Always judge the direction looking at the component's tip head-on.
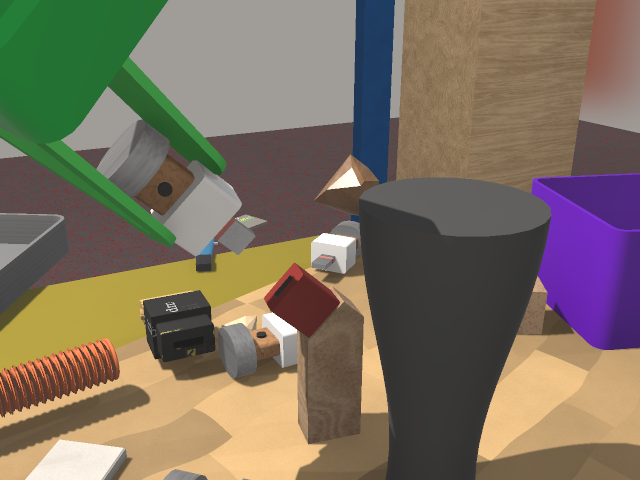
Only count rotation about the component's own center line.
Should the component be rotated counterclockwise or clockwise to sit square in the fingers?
clockwise
